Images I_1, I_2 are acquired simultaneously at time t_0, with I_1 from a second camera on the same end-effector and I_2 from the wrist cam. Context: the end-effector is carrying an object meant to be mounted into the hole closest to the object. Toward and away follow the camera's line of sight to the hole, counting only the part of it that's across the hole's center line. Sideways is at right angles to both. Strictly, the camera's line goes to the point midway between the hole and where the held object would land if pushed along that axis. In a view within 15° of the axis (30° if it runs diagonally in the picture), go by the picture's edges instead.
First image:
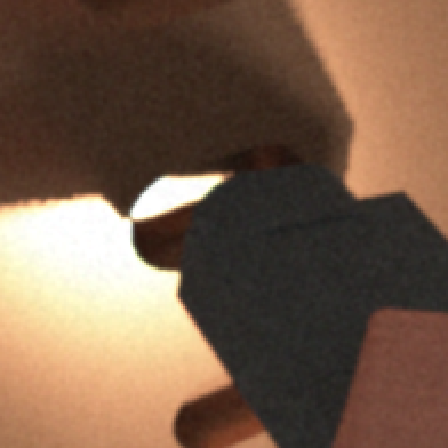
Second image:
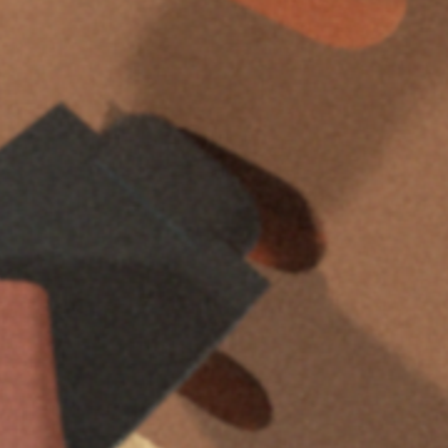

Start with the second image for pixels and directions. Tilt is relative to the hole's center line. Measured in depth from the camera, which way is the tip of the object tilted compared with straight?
Away from the camera
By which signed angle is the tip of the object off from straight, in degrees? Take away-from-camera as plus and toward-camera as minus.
+5°
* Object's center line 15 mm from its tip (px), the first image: (333, 291)
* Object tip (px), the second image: (185, 182)
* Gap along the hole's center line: 1 mm
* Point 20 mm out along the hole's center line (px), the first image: (308, 314)
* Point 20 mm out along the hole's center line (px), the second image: (109, 329)
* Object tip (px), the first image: (264, 205)
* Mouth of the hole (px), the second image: (229, 200)
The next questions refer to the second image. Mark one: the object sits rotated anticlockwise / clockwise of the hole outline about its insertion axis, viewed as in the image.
clockwise
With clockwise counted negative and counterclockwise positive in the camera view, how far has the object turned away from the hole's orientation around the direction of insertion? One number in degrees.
-15°
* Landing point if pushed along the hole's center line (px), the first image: (259, 199)
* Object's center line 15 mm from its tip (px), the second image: (94, 263)
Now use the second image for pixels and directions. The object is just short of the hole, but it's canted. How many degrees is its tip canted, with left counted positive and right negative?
-3°
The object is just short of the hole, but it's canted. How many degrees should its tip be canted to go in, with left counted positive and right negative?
+3°
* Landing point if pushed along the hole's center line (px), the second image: (192, 175)
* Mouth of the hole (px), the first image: (222, 209)
